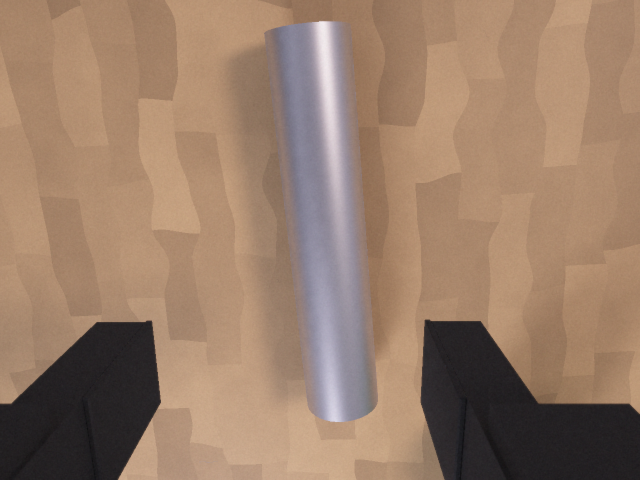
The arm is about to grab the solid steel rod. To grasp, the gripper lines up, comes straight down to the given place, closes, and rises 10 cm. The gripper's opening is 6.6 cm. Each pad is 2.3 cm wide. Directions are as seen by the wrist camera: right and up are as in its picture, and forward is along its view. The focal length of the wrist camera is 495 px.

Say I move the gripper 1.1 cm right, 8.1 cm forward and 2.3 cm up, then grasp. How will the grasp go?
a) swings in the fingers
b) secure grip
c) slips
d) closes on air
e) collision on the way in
c

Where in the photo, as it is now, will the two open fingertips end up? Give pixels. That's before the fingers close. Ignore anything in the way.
[248, 257] and [409, 256]

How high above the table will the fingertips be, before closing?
3.0 cm
